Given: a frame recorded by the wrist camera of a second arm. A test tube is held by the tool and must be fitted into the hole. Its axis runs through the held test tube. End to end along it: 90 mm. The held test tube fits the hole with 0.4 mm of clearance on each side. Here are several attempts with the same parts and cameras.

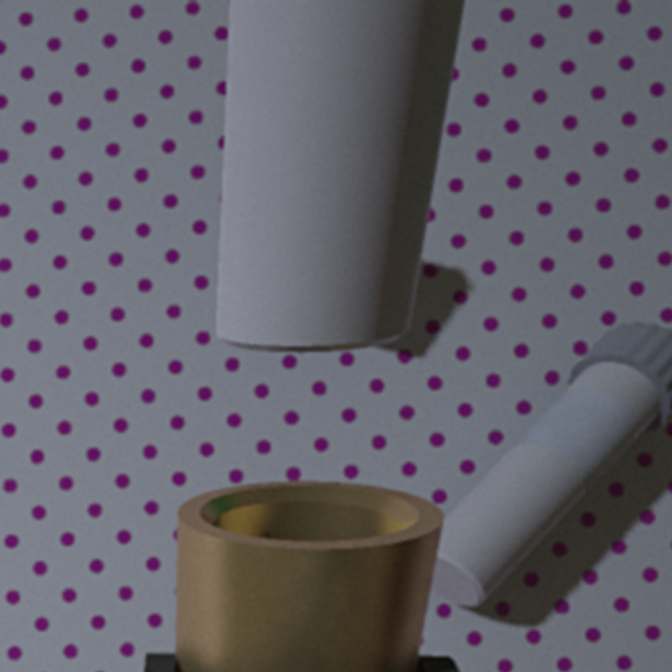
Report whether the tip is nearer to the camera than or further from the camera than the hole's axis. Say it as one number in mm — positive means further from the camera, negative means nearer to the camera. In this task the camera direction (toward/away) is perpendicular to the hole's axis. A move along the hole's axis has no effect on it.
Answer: 6.5

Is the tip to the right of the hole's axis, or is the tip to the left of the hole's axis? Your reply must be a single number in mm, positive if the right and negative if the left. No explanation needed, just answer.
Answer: -1.7
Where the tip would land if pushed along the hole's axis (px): x=294, y=498

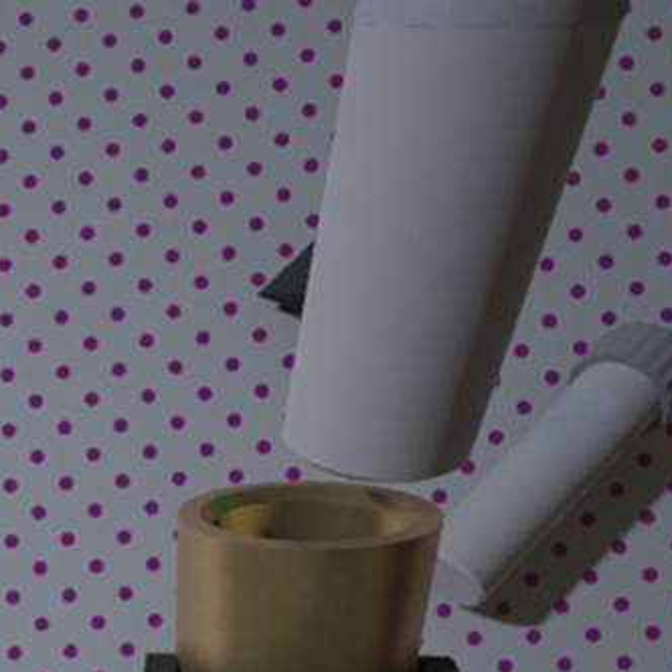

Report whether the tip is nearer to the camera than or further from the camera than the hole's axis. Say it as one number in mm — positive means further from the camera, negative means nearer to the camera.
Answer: 5.0

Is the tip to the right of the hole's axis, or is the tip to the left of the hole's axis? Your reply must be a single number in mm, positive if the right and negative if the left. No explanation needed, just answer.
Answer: 8.1
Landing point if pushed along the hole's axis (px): x=365, y=502
